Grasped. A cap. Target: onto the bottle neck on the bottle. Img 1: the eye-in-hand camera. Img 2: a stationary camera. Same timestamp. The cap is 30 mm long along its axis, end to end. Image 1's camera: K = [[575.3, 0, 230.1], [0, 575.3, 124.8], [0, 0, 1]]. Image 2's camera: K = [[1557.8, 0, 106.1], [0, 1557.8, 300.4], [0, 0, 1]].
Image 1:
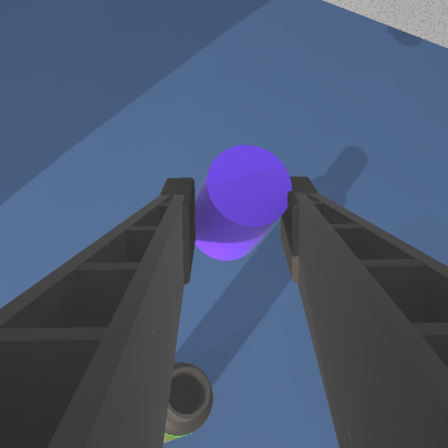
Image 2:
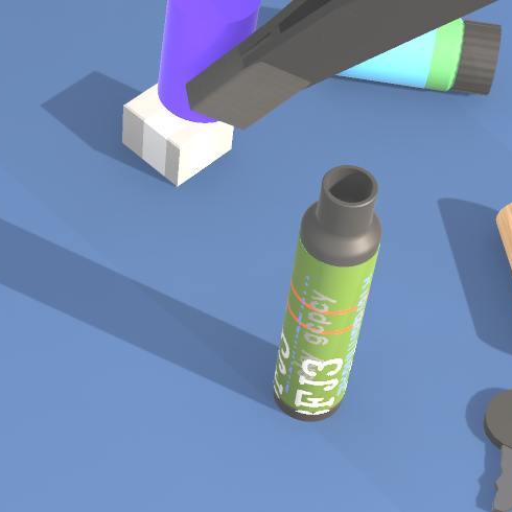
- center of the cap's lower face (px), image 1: [224, 224]
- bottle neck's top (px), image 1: [186, 392]
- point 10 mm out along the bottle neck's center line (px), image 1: [191, 388]
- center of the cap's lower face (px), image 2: [200, 93]
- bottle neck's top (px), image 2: [350, 185]
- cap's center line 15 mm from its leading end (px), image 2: [207, 44]
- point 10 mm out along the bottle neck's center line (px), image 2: [355, 158]
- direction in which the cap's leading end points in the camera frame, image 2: [-0.06, 0.62, 0.78]
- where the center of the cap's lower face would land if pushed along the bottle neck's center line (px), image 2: [192, 186]
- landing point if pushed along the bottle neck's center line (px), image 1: [206, 260]
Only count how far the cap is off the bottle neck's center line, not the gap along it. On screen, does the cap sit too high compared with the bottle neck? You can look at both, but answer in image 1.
Yes
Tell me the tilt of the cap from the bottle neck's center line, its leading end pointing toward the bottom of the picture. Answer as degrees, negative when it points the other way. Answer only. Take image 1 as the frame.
-2.7
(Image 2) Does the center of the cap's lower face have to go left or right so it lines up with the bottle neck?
right
